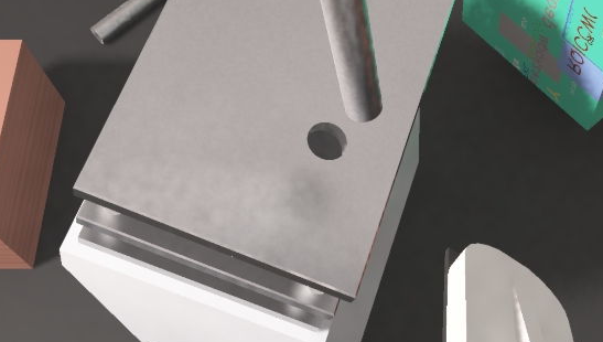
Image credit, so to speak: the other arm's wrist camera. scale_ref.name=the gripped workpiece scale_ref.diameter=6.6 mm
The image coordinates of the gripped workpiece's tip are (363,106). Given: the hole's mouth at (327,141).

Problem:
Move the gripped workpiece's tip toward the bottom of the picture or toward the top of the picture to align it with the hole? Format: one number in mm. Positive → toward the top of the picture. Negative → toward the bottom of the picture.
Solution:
+3.4

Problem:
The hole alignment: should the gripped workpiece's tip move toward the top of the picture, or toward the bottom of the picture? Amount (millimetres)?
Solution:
up, 3.4 mm

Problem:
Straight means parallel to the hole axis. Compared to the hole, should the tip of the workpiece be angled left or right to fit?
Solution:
Left.

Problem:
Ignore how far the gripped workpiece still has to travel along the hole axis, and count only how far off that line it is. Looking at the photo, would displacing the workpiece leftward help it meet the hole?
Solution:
Yes

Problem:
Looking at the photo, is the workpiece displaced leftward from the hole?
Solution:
No

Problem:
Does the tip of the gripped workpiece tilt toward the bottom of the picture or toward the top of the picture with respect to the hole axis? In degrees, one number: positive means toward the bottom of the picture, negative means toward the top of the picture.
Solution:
+8

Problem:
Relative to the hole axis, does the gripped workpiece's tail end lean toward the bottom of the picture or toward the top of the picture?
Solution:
up
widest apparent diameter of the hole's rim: 41 px
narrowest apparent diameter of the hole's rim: 36 px
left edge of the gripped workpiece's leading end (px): (344,107)
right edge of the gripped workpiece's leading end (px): (382,105)
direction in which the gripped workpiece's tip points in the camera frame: [0.06, 0.44, 0.89]
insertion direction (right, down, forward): [-0.33, 0.29, 0.90]
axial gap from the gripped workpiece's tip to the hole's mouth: 23.3 mm
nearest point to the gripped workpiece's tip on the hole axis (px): (359,88)
